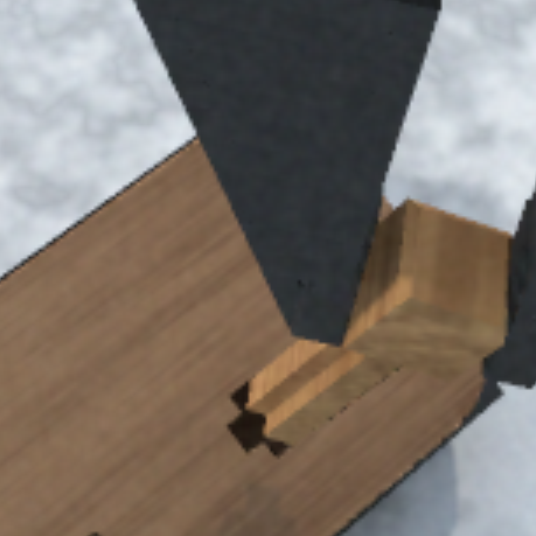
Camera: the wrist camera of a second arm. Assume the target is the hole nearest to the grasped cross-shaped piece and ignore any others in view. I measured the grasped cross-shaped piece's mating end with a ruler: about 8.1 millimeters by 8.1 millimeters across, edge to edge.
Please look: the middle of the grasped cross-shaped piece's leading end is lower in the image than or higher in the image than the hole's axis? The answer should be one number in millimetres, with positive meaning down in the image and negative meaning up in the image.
0

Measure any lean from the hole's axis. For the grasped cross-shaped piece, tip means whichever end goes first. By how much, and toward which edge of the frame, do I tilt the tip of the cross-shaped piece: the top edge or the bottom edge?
7° toward the top edge

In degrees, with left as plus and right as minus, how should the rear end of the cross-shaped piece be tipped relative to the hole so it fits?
+6°

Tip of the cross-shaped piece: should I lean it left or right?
Right.
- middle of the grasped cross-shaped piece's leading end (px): (283, 405)
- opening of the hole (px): (265, 417)
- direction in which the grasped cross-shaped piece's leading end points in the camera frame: [-0.38, 0.49, 0.79]
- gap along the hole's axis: 6 mm
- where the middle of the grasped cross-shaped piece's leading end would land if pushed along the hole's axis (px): (265, 417)
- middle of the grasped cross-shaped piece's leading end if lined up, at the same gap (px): (283, 405)
